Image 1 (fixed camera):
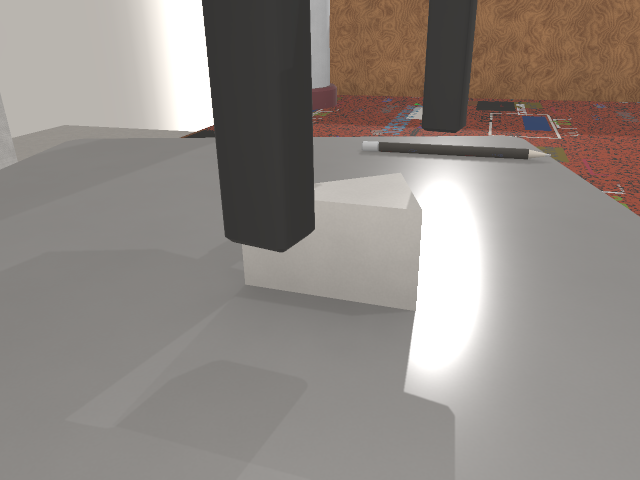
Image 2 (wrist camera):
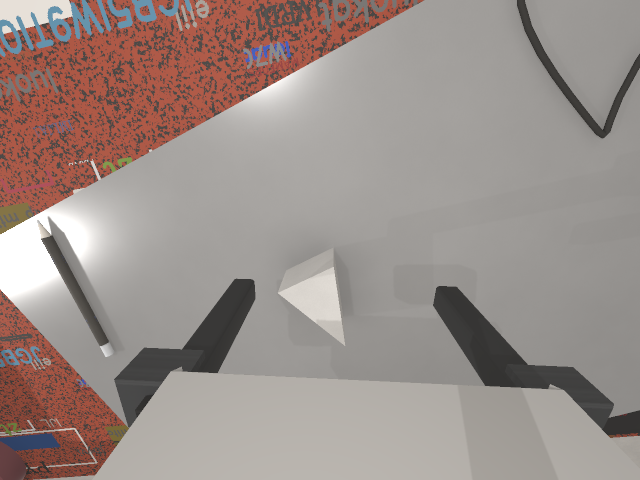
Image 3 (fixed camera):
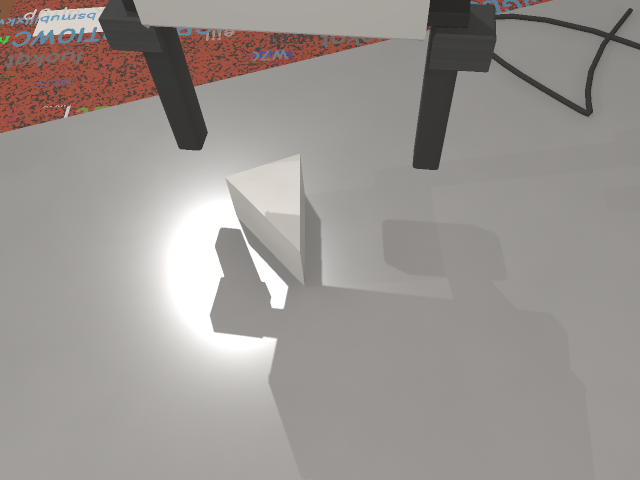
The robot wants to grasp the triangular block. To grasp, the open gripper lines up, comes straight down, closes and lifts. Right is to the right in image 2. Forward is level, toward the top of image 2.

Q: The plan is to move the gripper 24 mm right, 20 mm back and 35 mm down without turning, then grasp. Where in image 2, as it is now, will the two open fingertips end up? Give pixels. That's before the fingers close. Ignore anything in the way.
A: (301, 289) and (445, 294)

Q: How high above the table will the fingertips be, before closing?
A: 15 mm

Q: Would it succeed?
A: No.
